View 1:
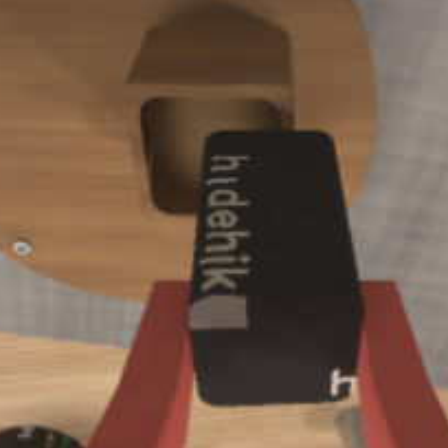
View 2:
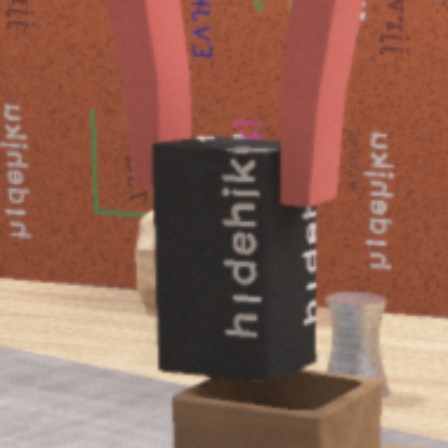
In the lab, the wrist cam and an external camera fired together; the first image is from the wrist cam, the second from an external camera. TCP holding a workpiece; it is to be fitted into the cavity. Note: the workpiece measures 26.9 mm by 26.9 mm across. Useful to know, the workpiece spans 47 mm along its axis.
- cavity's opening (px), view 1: (213, 160)
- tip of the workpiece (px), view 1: (269, 185)
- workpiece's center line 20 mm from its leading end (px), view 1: (272, 246)
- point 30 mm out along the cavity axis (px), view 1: (200, 247)
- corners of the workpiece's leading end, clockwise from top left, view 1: (201, 130), (335, 129), (328, 232), (210, 234)
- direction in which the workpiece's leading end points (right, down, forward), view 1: [-0.08, -0.67, 0.74]
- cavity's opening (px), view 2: (279, 388)
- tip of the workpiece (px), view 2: (238, 365)
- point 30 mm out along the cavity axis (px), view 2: (278, 247)
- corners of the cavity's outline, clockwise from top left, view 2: (186, 395), (249, 364), (368, 380), (312, 413)
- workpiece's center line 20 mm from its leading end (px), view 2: (237, 273)
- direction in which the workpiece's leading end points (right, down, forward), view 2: [-0.04, 0.96, 0.28]
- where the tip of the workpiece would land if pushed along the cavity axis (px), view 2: (238, 376)
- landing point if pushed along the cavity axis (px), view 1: (269, 179)
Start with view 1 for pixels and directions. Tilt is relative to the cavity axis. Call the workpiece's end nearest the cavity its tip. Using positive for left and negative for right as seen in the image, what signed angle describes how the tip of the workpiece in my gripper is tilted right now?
2°
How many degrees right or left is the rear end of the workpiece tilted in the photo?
2° right.
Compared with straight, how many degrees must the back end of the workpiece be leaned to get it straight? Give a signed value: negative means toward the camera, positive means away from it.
-3°
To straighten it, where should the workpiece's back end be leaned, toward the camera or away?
It should be leaned toward the camera.
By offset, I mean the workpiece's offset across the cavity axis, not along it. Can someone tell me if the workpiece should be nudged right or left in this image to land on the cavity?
It should be nudged left.
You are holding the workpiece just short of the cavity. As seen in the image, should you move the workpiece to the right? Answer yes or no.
No
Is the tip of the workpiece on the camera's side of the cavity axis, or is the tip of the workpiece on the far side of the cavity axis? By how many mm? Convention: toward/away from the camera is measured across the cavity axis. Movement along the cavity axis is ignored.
far side, 3 mm
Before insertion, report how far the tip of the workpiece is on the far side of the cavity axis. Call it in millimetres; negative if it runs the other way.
+3
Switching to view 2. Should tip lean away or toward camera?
away
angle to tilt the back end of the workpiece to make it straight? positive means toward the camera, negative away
+3°
